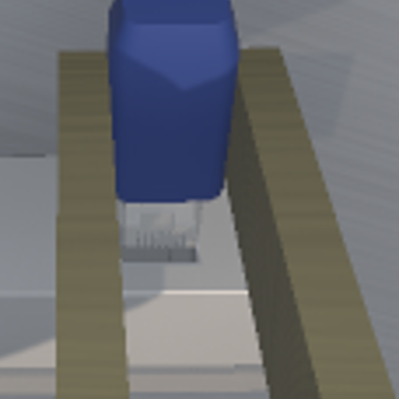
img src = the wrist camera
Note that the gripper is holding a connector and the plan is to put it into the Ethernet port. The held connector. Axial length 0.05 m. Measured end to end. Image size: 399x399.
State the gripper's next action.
It's lined up and straight, so push it straight in.

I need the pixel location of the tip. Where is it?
(159, 230)

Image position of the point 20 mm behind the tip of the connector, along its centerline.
(164, 148)

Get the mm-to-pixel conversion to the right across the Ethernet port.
6.3

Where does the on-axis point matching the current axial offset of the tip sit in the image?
(159, 230)

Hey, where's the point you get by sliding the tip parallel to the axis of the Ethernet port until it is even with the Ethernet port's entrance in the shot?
(158, 243)
